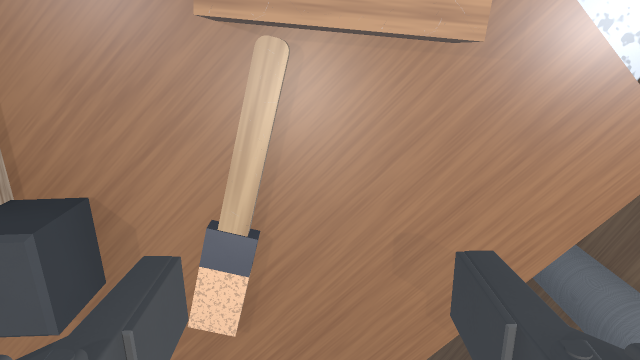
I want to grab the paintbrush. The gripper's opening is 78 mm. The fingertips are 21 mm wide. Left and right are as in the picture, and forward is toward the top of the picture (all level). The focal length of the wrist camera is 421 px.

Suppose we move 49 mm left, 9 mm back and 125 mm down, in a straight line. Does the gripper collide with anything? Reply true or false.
false

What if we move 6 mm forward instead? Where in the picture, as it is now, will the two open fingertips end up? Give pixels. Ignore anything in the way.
(183, 268) and (454, 264)

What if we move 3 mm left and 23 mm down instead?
(196, 251) and (423, 248)

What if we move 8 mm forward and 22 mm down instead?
(202, 232) and (434, 228)

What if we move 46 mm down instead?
(219, 225) and (416, 222)
